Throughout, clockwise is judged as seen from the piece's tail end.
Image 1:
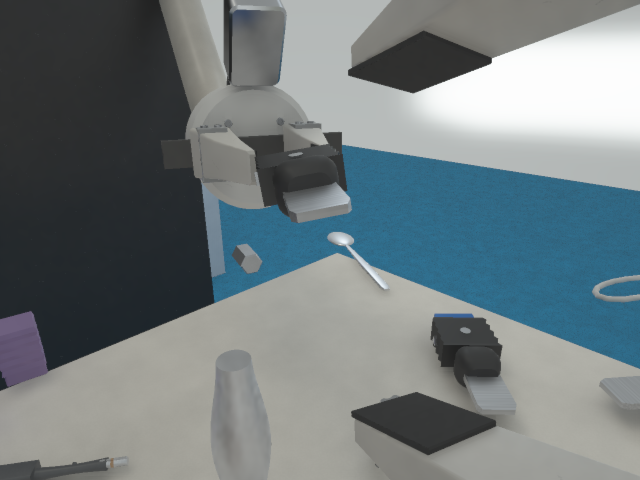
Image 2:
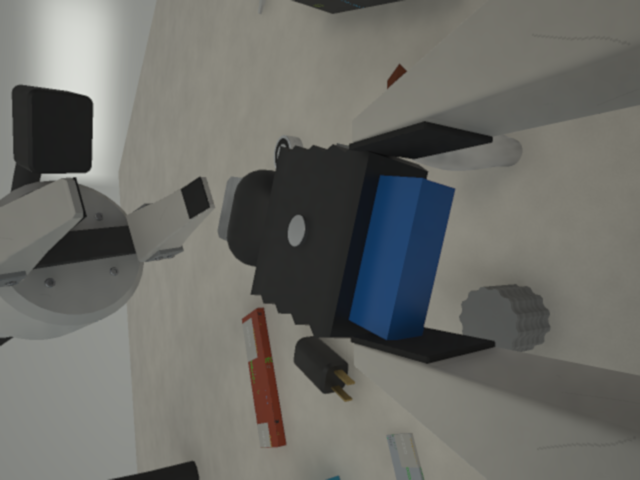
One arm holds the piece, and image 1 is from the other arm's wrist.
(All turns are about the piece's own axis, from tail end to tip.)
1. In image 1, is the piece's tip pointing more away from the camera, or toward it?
toward

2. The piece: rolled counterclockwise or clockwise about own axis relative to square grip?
clockwise

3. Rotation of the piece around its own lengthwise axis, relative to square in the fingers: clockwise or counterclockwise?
clockwise

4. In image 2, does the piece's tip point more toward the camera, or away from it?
away
